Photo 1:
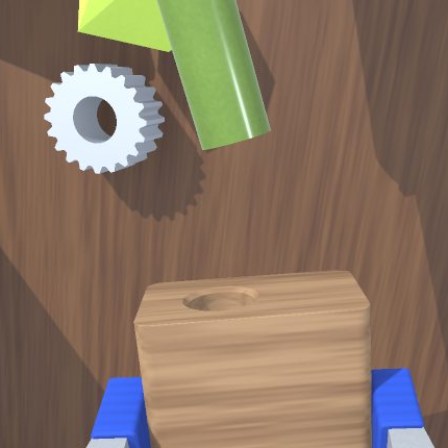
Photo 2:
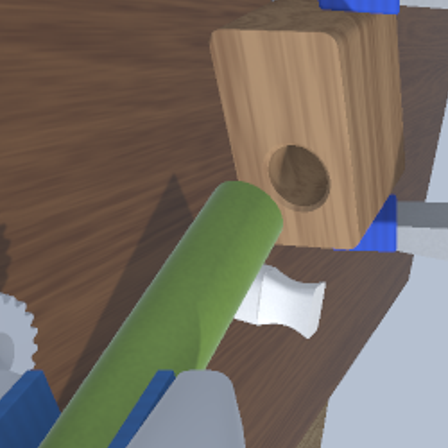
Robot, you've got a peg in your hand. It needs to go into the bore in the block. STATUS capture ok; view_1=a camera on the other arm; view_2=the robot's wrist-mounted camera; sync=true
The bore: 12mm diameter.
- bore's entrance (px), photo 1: [220, 297]
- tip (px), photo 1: [236, 139]
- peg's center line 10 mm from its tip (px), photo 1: [218, 77]
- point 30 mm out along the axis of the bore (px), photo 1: [205, 126]
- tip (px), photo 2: [247, 212]
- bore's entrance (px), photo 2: [296, 178]
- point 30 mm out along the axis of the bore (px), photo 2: [233, 245]
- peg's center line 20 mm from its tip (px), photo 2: [196, 295]
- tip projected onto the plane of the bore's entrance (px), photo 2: [305, 153]
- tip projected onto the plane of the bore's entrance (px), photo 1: [248, 300]
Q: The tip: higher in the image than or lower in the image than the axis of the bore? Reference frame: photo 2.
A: higher
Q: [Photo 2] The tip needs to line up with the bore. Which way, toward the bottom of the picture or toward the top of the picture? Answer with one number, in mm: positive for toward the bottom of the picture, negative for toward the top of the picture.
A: 4.9
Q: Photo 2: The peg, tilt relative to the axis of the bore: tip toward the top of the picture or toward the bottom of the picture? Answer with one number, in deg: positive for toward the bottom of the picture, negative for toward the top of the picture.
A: -12
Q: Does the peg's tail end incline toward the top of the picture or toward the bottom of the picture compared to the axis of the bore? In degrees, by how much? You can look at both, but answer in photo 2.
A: 12 degrees down
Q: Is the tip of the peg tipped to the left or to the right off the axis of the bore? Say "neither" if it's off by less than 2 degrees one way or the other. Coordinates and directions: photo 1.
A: right
